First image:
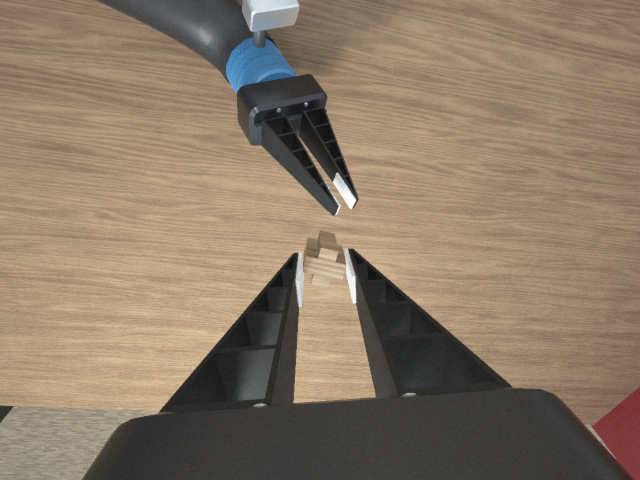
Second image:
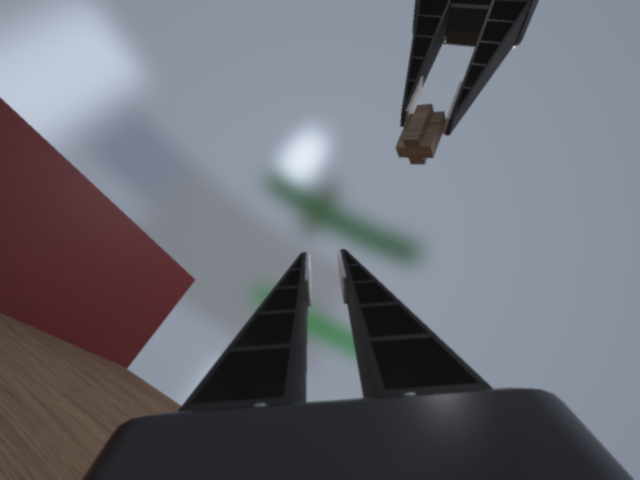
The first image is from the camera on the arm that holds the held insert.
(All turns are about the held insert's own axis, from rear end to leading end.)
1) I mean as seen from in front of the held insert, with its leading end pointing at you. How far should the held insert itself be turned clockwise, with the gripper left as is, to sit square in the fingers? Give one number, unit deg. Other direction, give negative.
18
